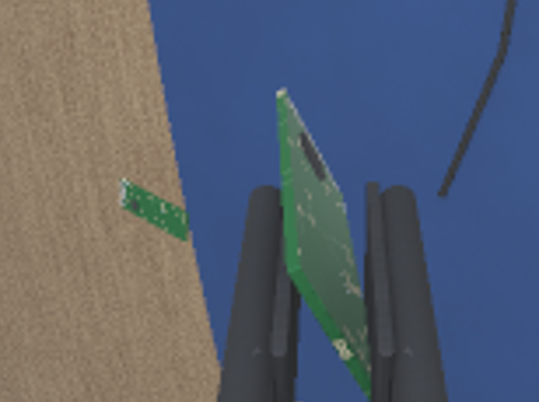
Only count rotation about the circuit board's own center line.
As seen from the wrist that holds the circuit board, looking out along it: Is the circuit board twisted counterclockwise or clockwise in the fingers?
Counterclockwise
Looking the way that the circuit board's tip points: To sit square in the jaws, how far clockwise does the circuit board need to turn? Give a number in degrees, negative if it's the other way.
25
